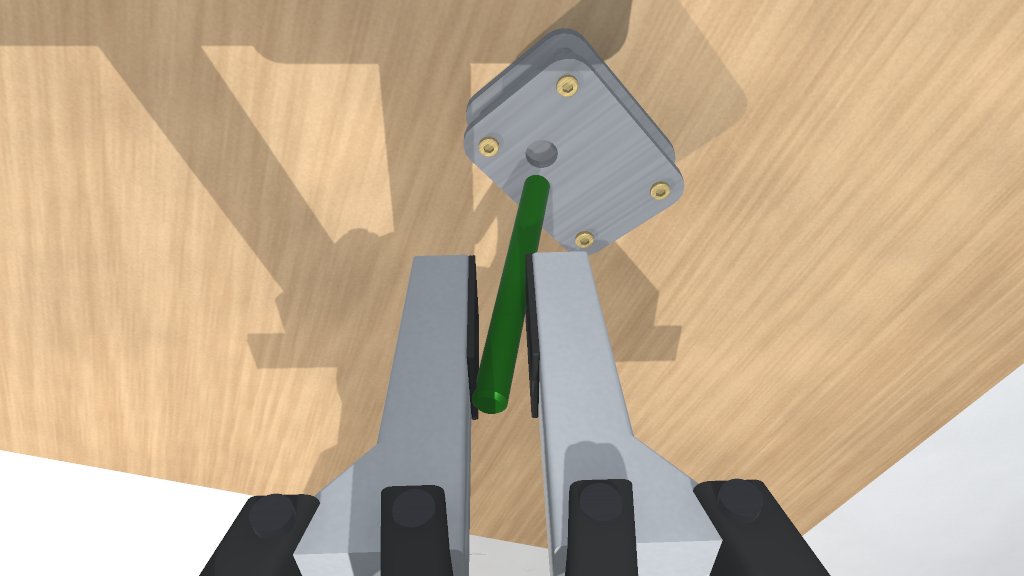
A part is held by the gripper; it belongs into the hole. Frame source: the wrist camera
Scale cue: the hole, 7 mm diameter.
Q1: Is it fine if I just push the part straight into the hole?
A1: Not yet. Swing the part's rear end 9 degrees to the right, pivoting on its tip. Move the part 1.2 mm to the right and 3.4 mm away from the viewer. Then guide it straight in.
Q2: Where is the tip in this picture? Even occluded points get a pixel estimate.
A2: (537, 184)
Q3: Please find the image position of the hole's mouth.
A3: (541, 154)
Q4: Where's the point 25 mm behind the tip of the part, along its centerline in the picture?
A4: (519, 267)
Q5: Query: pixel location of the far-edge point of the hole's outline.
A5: (542, 167)
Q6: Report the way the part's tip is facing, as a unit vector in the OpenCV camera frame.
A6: [0.15, -0.67, 0.72]
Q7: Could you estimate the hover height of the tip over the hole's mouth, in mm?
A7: 16.1
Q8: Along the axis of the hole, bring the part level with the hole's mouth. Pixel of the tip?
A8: (535, 140)
